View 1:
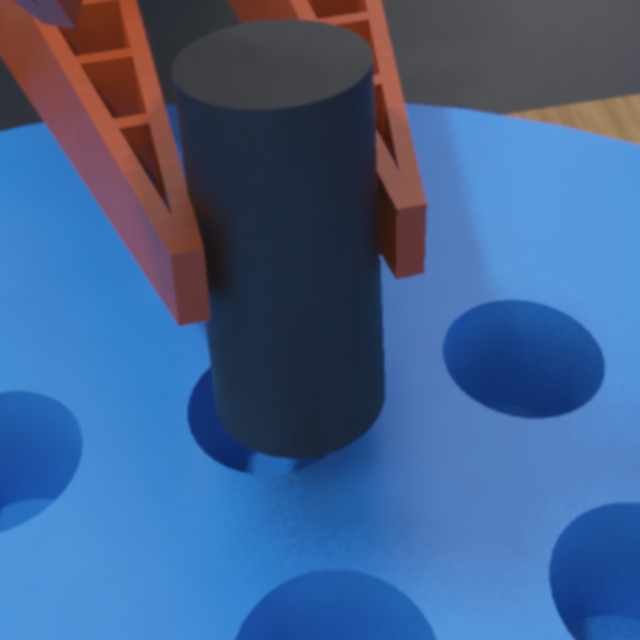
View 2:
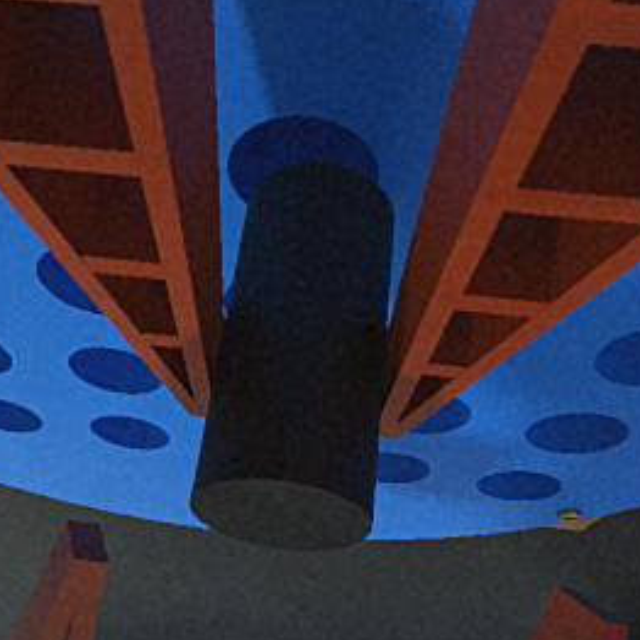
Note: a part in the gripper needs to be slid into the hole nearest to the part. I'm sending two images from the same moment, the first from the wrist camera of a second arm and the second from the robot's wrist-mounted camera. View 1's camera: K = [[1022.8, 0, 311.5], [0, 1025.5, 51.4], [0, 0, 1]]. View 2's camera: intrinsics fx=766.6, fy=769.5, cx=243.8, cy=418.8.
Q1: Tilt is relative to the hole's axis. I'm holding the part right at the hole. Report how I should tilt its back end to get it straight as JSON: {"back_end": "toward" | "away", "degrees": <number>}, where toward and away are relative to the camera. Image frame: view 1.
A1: {"back_end": "toward", "degrees": 3.3}
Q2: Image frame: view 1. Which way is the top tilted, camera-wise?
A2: Away from the camera.
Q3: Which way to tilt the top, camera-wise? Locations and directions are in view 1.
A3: Toward the camera.
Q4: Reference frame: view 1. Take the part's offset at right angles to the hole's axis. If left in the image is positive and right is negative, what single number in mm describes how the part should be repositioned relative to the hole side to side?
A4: +3.9 mm
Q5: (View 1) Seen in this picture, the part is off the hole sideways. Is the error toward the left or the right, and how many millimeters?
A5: Toward the right, 3.9 mm
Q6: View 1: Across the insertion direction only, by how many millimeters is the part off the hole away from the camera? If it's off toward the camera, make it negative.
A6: -2.7 mm
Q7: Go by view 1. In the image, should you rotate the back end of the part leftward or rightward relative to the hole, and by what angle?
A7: Rightward, 1.7°
